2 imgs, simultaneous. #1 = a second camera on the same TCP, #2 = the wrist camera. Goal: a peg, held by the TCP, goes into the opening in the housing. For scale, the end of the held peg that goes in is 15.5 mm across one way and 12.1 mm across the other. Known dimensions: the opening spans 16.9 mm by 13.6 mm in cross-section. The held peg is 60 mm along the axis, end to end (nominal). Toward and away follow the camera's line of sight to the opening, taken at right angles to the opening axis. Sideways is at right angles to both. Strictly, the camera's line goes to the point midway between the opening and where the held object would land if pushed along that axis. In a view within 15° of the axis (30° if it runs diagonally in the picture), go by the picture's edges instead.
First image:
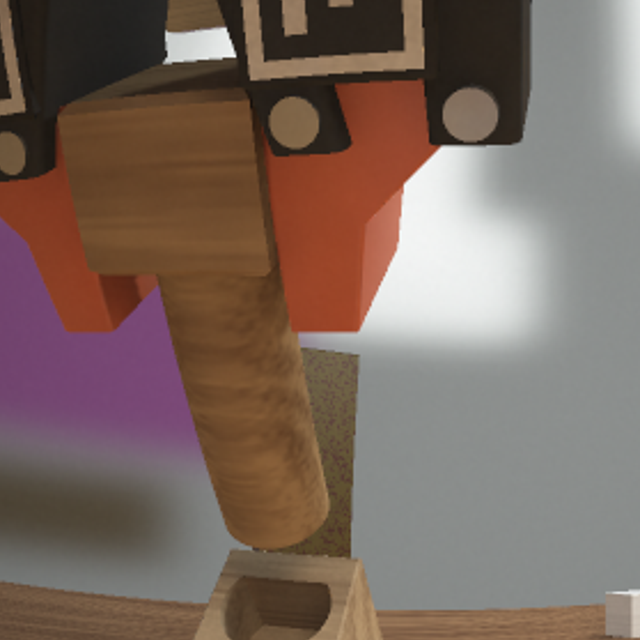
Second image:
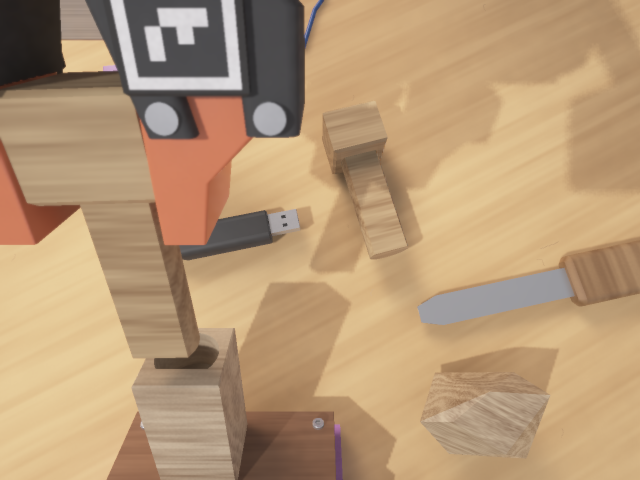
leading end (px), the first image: (276, 509)
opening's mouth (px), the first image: (275, 606)
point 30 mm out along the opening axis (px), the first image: (216, 442)
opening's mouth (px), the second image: (187, 354)
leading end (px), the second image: (166, 344)
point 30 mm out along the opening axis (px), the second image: (167, 259)
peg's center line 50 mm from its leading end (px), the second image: (107, 135)
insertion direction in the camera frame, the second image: [0.00, 0.87, 0.49]
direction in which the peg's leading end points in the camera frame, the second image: [0.03, 0.87, 0.49]
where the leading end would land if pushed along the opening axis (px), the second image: (174, 378)
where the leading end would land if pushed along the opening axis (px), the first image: (294, 564)

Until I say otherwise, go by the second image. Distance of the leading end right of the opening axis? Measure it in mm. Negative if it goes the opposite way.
-4.2

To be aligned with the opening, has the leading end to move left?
no

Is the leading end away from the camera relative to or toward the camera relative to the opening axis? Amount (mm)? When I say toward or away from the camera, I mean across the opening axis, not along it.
toward, 7.2 mm

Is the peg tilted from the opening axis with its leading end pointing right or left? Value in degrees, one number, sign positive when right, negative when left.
2

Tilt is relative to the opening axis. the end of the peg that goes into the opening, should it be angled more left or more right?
left
